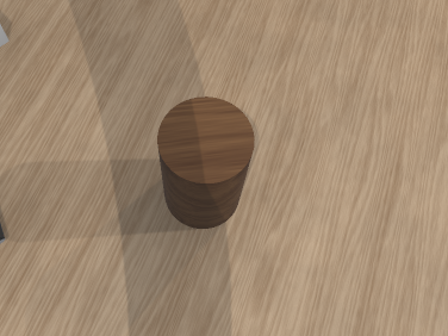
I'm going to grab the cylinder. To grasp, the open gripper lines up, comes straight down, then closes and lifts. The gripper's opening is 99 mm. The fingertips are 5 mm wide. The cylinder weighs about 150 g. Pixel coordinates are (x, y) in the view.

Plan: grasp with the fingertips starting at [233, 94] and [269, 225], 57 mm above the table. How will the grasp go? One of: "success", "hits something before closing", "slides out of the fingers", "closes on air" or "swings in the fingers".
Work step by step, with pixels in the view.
Way in: clear.
The fingers overlap it by 37 mm from their tips.
They meet a corner or a slope.
That's too steep for friction to hold.
Answer: slides out of the fingers
